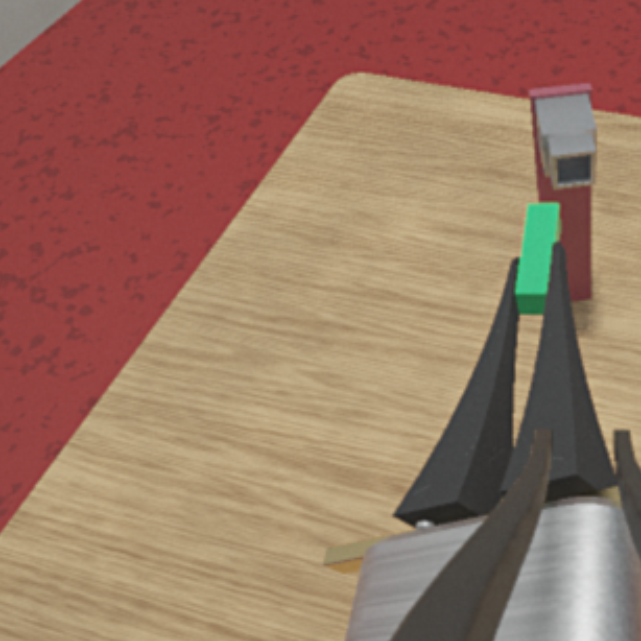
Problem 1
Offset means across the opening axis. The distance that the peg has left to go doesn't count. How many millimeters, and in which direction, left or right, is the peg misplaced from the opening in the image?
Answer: 14.0 mm, left

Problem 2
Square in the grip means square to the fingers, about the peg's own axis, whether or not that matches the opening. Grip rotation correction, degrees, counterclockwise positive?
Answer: +28°

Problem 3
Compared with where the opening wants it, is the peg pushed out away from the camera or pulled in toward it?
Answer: Pushed out

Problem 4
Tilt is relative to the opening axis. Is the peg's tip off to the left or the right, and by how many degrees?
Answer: The right, 12°
